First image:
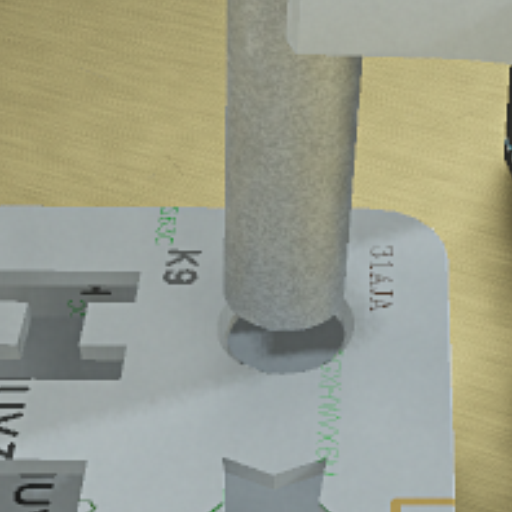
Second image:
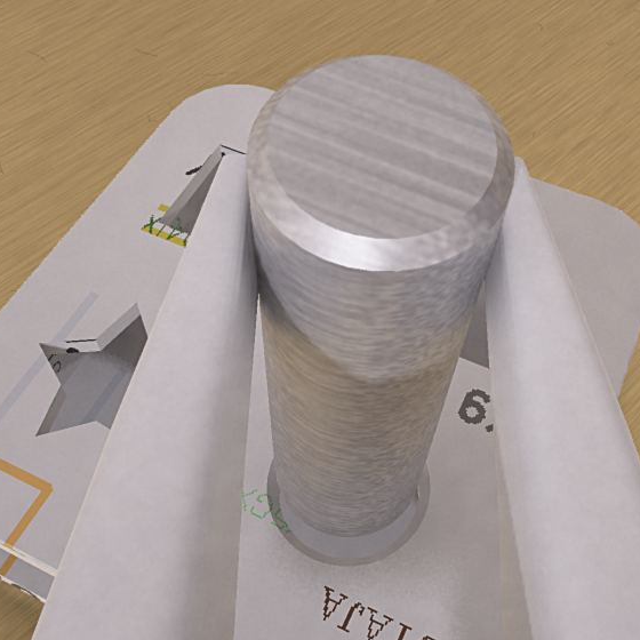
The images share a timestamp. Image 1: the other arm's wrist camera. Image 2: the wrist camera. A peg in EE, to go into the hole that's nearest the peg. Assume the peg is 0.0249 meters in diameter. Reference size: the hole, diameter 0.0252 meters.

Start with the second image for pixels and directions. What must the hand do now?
Swing the peg's tail end 2.5° left and 6.4° farther from the camera, pivoting on its tip. Then guide it straight in.
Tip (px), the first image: [284, 299]
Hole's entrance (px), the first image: [285, 324]
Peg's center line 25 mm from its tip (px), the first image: [288, 199]
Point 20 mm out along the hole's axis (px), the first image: [280, 253]
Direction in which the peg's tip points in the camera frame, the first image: [-0.09, 0.76, 0.64]
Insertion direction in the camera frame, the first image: [-0.01, 0.70, 0.71]
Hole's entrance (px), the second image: [348, 483]
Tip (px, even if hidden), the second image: [348, 465]
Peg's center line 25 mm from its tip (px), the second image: [353, 411]
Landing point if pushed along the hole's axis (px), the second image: [348, 483]
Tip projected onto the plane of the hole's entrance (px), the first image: [285, 324]
